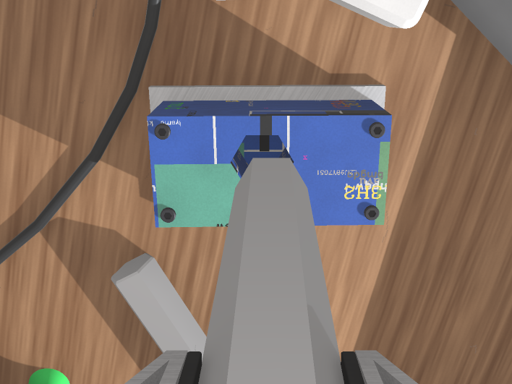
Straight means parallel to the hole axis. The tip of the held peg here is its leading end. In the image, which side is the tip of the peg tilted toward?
Right

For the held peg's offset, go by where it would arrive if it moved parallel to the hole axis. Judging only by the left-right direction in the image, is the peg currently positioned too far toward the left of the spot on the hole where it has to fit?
No

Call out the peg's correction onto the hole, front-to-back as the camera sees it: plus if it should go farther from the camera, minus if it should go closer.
-0.9 mm
